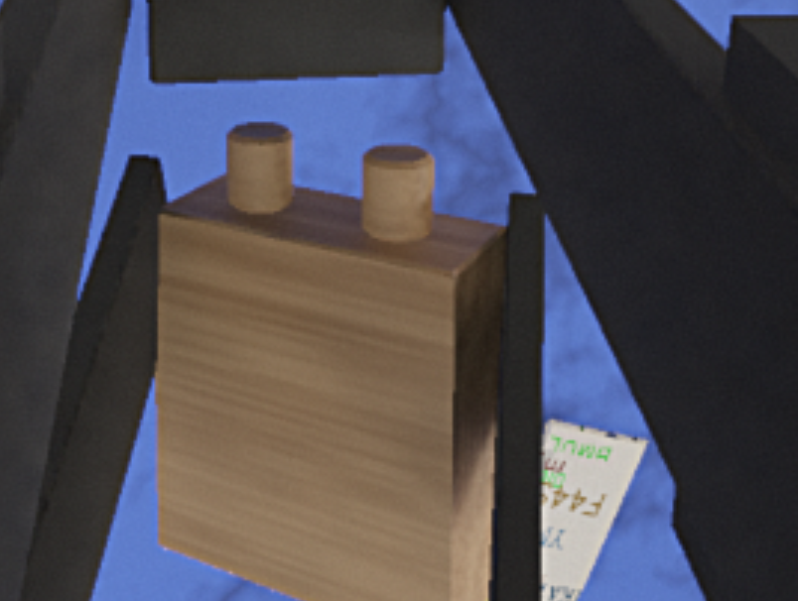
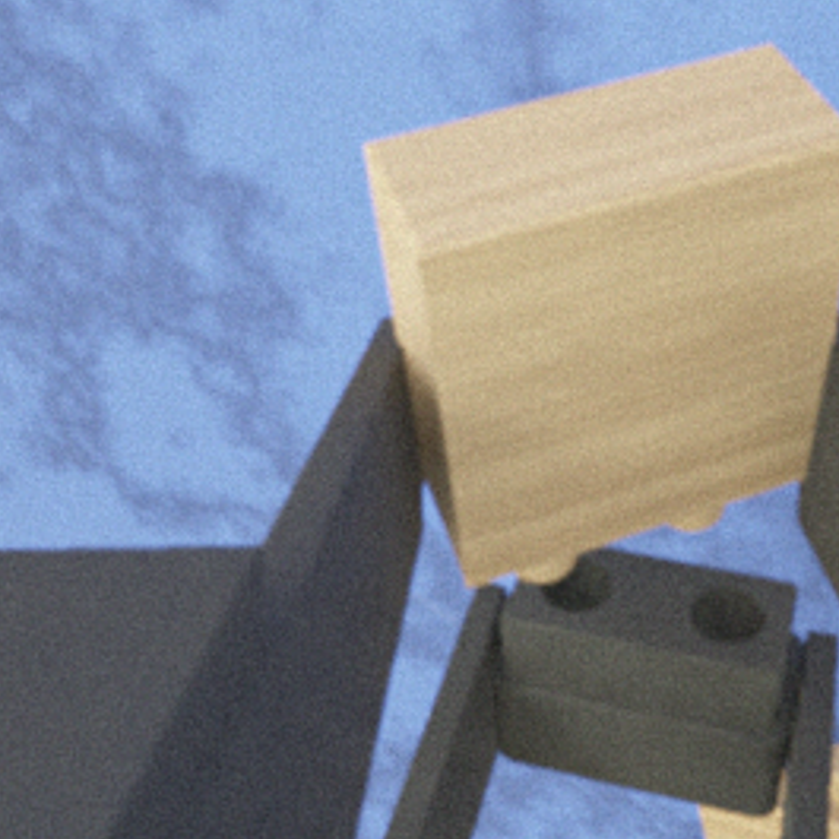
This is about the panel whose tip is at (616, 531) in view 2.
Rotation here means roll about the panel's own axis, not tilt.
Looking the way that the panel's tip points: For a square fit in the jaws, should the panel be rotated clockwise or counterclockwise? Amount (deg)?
clockwise, 19°
